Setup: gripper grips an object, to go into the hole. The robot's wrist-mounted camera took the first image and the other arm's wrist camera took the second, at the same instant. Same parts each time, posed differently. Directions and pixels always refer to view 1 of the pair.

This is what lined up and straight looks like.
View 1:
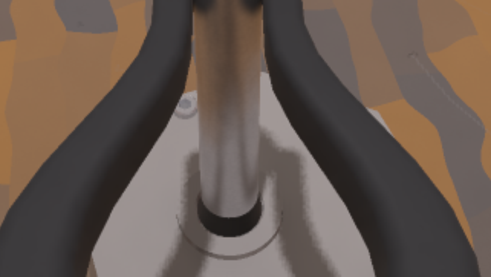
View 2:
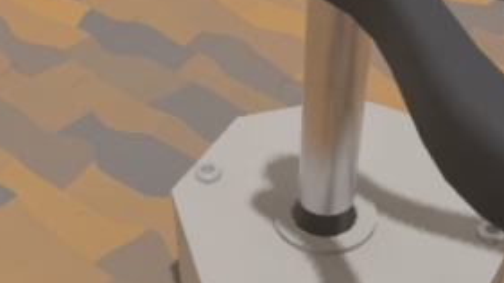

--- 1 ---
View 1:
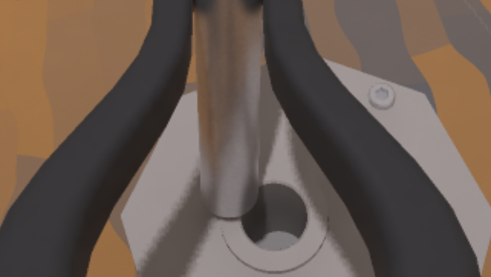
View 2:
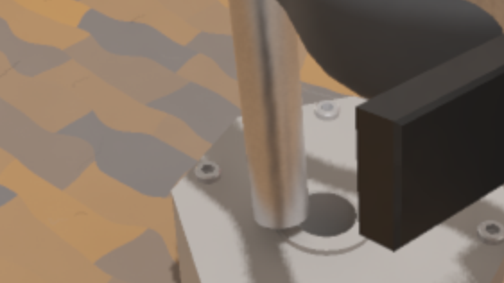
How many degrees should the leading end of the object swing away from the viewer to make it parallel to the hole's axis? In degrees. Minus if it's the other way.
+13
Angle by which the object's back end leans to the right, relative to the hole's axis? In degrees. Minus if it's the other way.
+6
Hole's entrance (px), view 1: (273, 214)
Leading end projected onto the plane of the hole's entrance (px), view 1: (229, 198)

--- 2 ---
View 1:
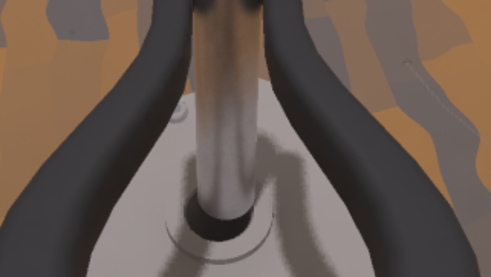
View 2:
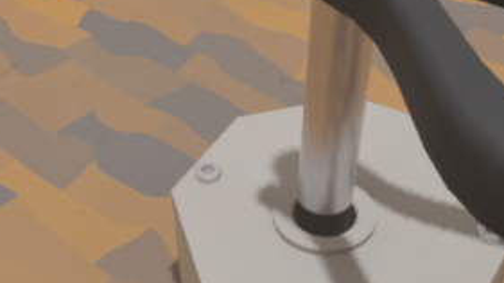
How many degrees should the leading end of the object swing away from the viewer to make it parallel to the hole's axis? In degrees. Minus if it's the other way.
-1
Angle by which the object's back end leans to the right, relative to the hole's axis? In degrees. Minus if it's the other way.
+1
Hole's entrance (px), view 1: (218, 210)
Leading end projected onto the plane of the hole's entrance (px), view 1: (225, 202)

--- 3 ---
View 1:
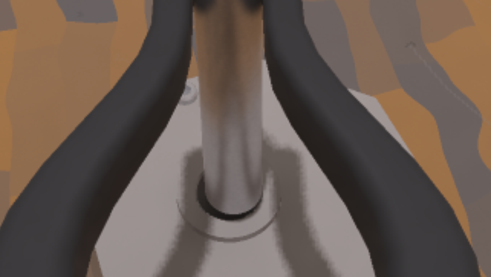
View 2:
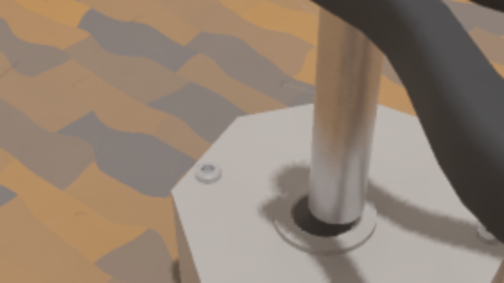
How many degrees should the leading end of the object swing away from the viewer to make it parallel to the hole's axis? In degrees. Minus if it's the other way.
-1
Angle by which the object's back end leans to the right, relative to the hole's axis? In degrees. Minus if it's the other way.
-1
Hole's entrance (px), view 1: (228, 190)
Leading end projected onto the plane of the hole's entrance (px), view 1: (233, 199)
